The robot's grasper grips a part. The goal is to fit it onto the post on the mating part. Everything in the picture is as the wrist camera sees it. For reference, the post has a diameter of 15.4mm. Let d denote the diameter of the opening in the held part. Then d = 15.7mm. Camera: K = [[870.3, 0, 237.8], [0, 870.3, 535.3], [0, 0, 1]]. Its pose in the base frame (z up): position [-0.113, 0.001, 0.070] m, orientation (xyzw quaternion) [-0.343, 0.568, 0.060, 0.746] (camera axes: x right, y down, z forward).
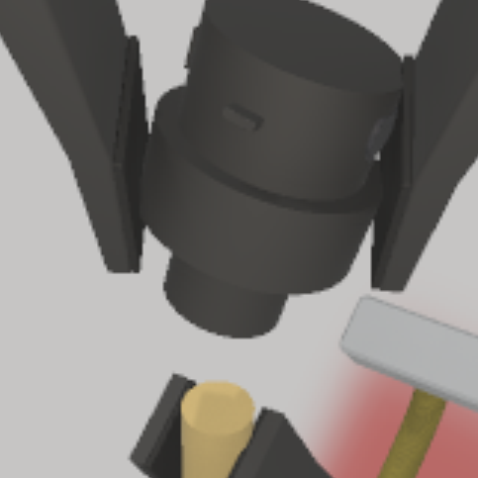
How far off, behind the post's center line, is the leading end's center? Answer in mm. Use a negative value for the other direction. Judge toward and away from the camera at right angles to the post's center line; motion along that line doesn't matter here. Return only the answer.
0.0
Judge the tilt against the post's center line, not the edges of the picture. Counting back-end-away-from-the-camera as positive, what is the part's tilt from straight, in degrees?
7 degrees
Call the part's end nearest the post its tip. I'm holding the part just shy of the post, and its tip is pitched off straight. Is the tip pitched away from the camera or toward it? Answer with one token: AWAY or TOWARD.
TOWARD
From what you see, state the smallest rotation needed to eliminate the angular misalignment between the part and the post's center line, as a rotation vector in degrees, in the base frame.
[-10, 3, -12]
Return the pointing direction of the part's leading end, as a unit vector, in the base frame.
[0.19, 0.98, 0.06]
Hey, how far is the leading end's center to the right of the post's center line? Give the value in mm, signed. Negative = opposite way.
0.0
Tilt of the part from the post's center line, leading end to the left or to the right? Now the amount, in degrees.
left, 14°
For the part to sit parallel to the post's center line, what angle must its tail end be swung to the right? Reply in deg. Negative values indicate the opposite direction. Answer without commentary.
-14
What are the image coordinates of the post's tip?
(218, 407)
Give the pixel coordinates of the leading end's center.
(222, 300)
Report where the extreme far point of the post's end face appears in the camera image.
(219, 380)
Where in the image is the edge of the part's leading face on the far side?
(221, 266)
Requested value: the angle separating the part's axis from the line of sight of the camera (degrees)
57°
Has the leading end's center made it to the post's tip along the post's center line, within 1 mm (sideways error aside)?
no
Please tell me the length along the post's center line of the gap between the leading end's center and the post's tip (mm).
28.5 mm
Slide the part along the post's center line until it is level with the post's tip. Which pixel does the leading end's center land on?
(218, 407)
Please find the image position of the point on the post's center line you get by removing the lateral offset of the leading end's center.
(222, 300)
